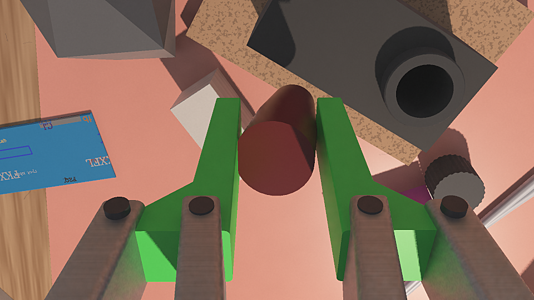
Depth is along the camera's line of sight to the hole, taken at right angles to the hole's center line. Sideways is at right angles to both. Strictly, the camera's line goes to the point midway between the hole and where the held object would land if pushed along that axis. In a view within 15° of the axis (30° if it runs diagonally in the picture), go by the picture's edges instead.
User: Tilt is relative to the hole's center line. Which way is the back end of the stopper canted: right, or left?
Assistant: It's canted left.
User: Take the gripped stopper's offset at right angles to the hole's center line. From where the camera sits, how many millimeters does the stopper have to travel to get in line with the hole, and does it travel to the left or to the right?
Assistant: 39.7 mm, to the right
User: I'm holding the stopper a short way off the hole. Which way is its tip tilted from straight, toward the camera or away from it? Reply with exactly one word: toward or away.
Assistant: away
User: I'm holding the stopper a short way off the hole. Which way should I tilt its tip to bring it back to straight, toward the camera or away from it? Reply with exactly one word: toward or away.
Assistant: toward
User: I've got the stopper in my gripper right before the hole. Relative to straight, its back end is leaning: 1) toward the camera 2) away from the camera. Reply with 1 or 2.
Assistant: 1
